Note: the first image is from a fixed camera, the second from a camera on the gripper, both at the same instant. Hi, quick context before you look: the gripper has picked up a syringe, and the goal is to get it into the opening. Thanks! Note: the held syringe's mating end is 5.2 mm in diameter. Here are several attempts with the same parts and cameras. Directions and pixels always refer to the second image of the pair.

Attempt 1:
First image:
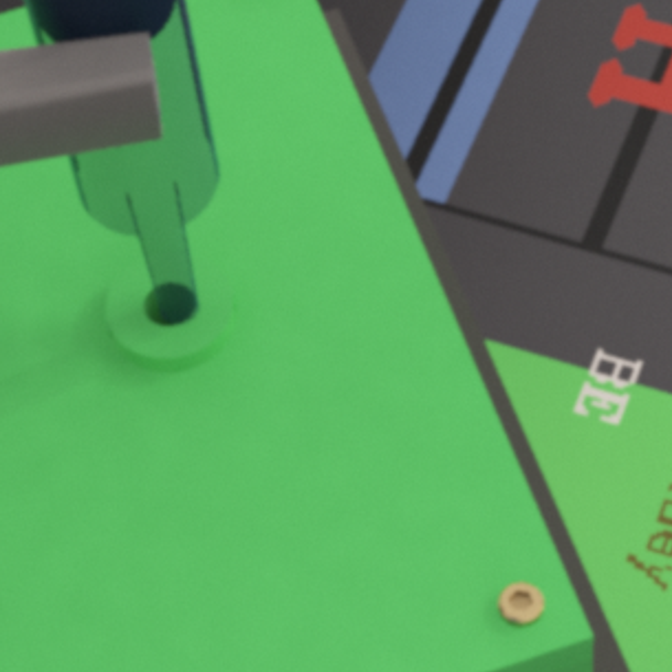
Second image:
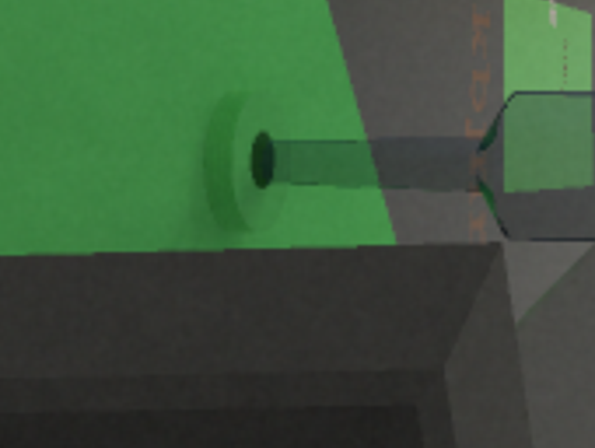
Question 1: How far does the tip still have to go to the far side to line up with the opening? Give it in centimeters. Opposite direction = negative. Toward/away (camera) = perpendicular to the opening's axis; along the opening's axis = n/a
-0.13

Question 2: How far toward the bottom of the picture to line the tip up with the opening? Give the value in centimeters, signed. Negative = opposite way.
-0.02

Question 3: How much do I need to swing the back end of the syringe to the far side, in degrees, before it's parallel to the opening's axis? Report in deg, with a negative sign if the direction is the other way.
0.1

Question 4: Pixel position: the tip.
(270,162)

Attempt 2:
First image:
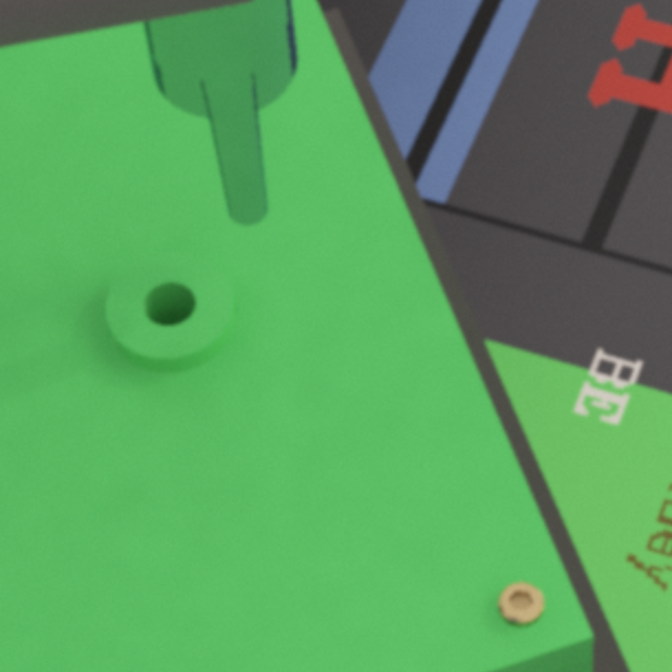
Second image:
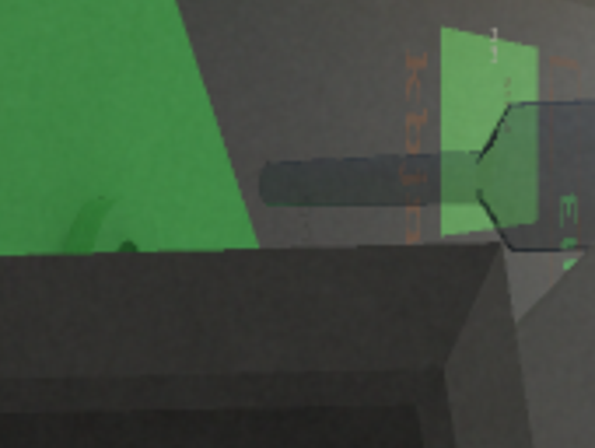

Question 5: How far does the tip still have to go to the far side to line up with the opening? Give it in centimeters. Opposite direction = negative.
-0.67

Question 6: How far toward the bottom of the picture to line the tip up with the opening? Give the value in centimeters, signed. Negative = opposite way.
0.78

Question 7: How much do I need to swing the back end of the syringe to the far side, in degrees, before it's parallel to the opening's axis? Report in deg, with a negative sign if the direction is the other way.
0.0

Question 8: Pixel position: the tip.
(267,184)

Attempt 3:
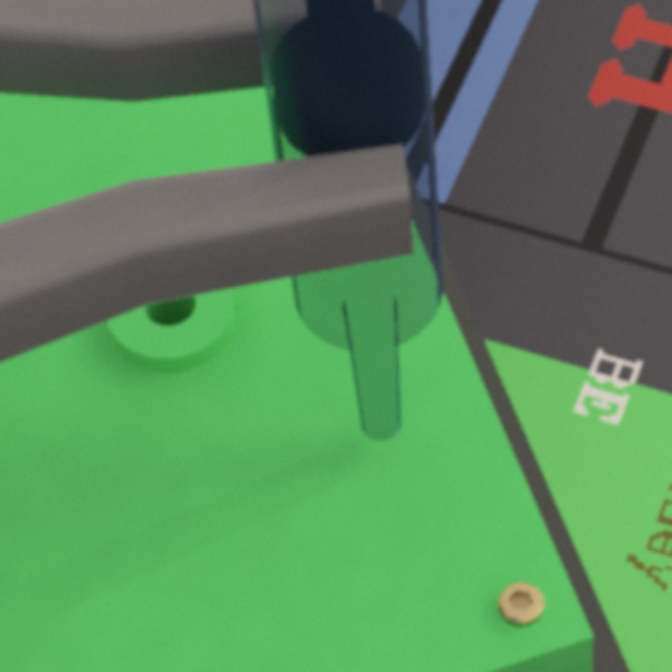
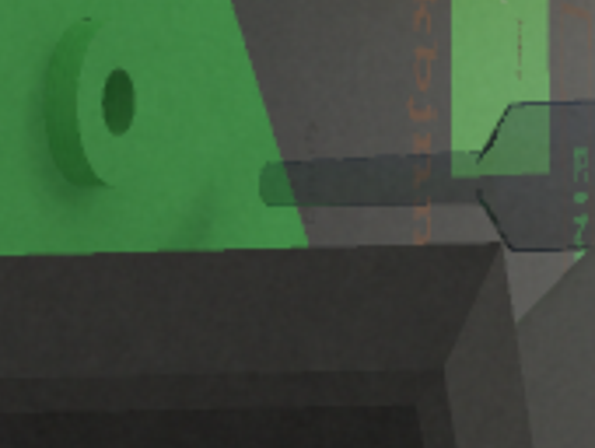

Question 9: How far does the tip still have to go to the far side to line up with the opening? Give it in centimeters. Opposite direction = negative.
-2.70

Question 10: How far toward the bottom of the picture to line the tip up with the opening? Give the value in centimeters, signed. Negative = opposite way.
-0.76

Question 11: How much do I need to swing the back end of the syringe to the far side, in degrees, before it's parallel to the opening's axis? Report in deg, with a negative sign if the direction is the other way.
0.0

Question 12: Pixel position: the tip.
(267,184)

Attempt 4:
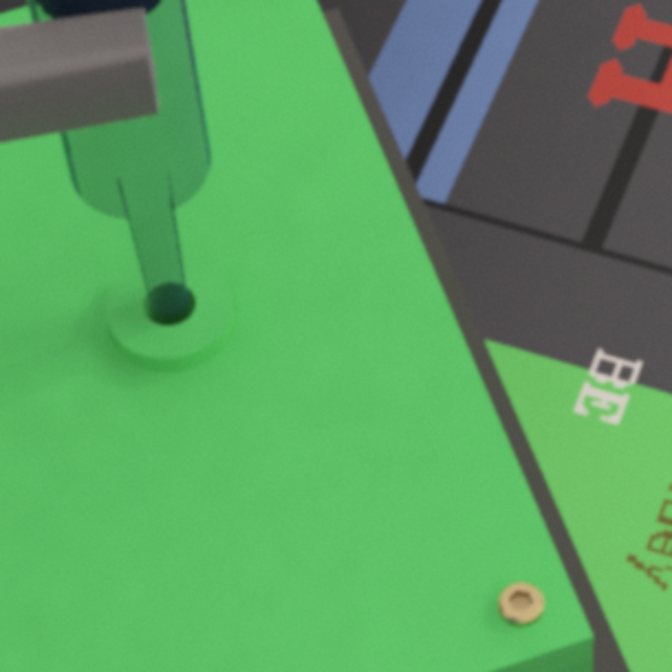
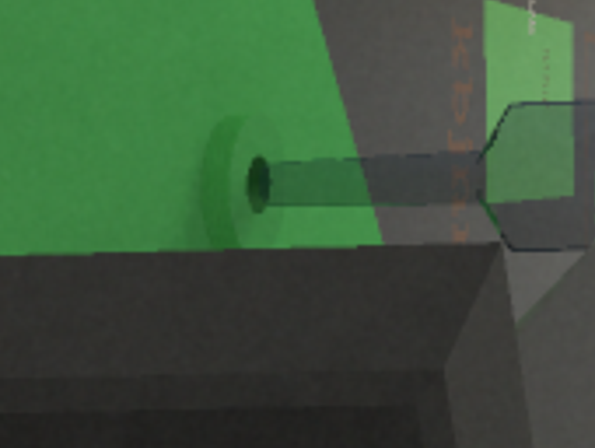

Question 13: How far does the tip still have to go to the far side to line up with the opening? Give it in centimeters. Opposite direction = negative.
0.00

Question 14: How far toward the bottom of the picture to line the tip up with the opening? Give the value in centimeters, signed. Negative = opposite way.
0.00

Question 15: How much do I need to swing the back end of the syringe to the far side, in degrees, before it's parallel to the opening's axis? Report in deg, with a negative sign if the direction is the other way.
0.0

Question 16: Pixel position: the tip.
(267,184)

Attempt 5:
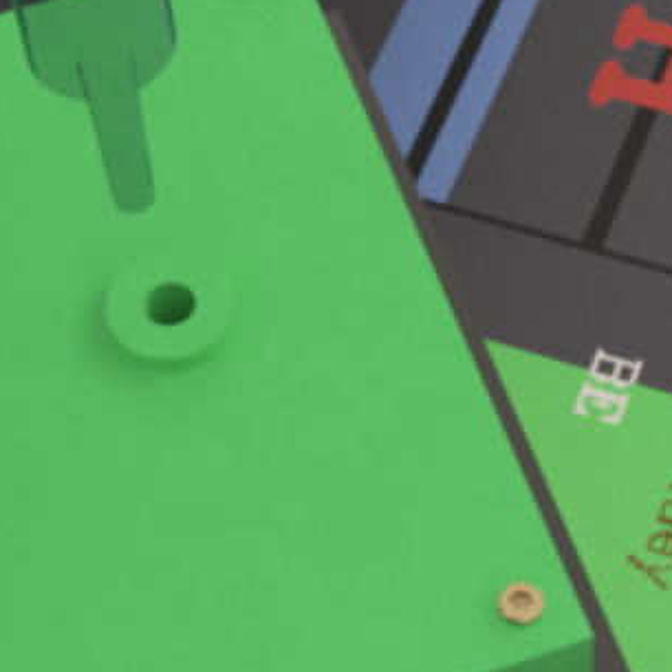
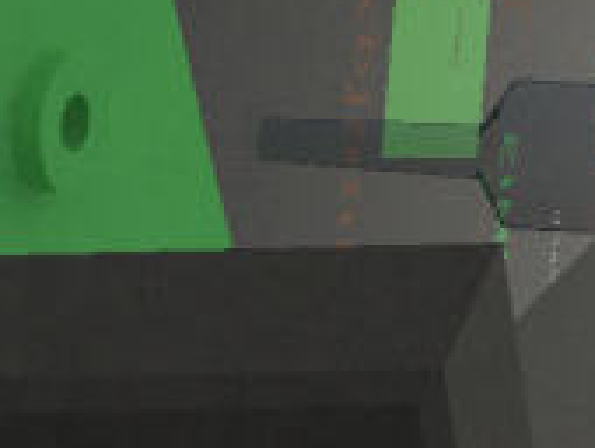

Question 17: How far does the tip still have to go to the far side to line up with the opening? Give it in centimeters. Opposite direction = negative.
0.12

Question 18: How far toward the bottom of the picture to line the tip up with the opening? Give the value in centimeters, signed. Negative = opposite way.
-0.05

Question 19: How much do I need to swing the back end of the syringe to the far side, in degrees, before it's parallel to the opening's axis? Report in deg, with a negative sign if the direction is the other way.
0.3

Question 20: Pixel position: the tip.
(264,139)
